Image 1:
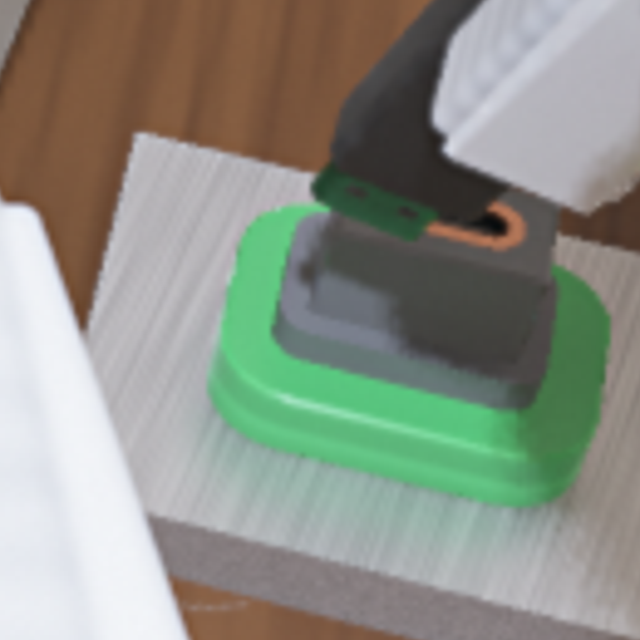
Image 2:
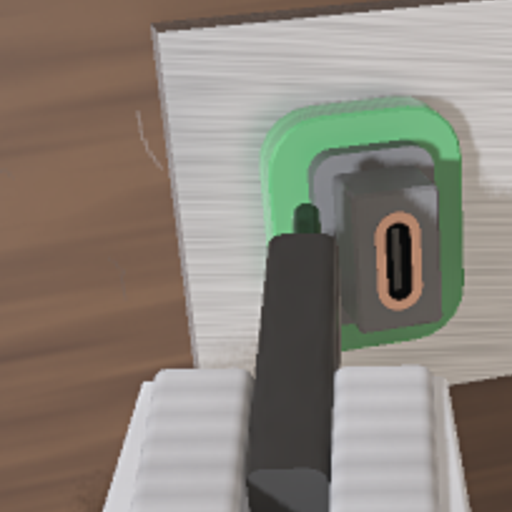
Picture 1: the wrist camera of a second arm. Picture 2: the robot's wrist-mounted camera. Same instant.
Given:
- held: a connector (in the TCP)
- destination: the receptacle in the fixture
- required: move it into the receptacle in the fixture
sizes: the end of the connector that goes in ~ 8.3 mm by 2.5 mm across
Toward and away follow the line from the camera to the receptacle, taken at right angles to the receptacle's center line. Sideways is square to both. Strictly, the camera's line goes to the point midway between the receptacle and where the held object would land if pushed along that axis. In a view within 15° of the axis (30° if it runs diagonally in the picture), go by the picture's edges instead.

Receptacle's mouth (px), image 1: (449, 214)
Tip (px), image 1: (365, 209)
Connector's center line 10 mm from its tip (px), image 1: (429, 140)
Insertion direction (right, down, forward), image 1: [-0.06, 0.68, 0.73]
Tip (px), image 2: (308, 240)
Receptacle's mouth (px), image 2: (399, 261)
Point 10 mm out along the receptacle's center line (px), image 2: (428, 295)
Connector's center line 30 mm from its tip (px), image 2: (295, 450)
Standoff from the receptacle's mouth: 0.80 cm
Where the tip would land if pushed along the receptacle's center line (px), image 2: (289, 214)
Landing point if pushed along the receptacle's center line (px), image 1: (336, 294)
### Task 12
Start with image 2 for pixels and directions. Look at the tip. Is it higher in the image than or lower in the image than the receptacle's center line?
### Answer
Higher
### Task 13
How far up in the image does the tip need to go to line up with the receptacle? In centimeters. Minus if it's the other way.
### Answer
-0.61
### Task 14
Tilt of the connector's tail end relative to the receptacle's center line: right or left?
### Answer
Left
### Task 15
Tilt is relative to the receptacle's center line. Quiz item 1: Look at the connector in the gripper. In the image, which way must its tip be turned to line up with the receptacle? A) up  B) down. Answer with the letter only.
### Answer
B
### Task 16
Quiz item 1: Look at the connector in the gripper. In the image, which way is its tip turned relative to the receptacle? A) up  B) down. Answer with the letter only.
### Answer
A
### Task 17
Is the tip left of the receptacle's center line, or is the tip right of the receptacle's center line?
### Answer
Left
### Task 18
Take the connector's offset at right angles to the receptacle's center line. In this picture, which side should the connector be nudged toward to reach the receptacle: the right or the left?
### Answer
It should be nudged toward the right.
